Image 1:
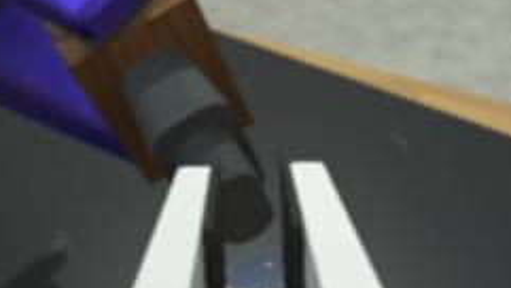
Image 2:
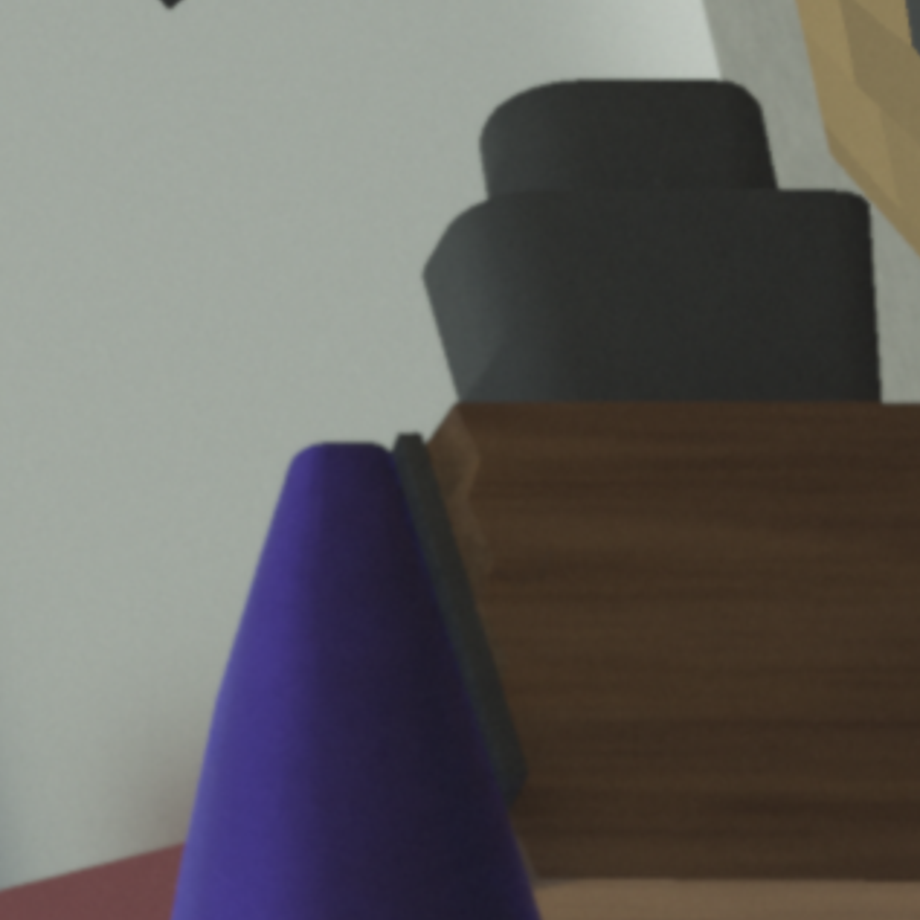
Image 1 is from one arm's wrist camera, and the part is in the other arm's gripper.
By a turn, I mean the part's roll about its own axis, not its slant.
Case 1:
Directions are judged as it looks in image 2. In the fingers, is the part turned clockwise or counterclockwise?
counterclockwise

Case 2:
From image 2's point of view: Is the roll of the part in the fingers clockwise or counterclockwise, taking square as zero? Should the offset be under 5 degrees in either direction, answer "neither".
neither

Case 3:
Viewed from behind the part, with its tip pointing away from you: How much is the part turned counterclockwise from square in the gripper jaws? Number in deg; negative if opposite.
2
